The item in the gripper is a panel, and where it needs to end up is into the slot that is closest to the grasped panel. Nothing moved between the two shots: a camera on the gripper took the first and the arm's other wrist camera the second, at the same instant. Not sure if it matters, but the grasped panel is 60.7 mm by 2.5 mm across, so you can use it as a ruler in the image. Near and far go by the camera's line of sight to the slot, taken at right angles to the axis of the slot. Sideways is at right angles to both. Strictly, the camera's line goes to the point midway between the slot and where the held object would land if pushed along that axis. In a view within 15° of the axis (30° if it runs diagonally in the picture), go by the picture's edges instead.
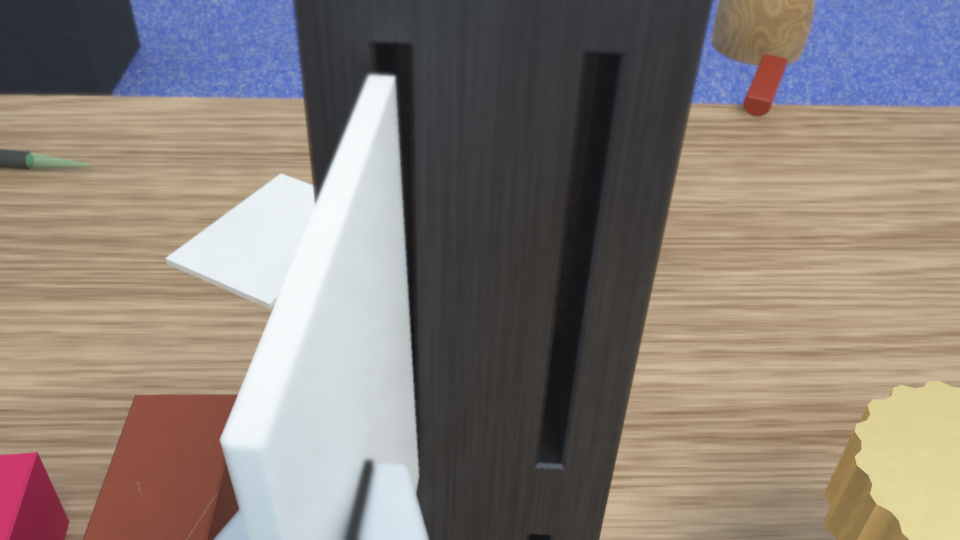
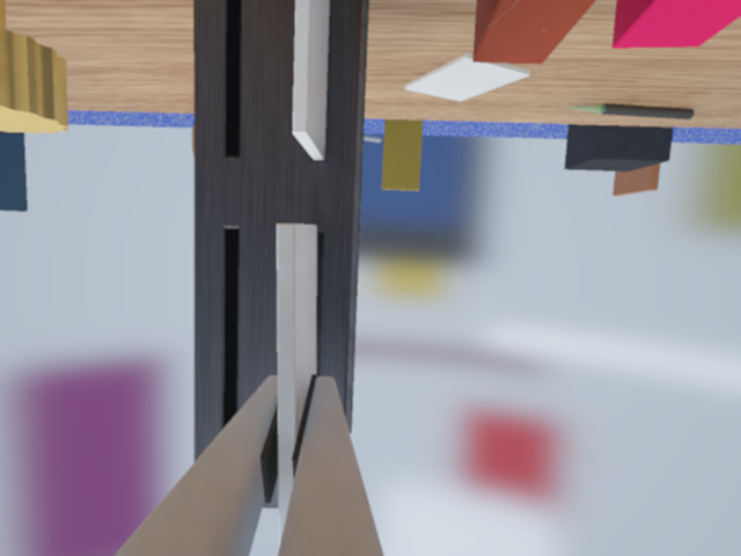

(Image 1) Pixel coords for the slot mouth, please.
[399, 292]
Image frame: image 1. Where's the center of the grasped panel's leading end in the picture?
[398, 312]
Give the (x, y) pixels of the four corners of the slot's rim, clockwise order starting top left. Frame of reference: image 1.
[373, 45], [408, 47], [416, 459], [393, 458]
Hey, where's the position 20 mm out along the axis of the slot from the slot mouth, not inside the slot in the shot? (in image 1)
[377, 425]
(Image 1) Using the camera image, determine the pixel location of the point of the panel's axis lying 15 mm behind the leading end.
[375, 409]
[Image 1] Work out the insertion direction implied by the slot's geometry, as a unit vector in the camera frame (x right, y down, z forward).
[0.04, -0.64, 0.77]
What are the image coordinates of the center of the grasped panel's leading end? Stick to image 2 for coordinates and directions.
[311, 350]
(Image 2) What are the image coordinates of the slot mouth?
[311, 356]
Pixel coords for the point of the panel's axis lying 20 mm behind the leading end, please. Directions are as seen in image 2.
[303, 378]
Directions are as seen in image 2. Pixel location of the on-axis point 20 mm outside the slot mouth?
[298, 385]
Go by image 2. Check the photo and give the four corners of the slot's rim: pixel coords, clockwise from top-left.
[308, 231], [322, 232], [314, 474], [301, 474]
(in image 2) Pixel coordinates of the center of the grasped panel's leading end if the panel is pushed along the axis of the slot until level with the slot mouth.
[311, 349]
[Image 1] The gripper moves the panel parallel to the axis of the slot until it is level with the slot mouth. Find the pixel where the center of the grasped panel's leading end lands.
[400, 305]
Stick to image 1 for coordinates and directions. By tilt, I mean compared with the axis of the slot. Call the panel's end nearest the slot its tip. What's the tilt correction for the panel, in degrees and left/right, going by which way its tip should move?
3.0° left
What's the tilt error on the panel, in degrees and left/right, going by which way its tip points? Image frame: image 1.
3.0° right
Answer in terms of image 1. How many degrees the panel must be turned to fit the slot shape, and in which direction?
1.5° clockwise
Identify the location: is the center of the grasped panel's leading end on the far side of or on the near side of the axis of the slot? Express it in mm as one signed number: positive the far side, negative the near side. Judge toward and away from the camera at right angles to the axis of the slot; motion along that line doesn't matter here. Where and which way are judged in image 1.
1.9
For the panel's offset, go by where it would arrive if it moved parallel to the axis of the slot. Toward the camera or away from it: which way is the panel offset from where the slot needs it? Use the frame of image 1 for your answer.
Away
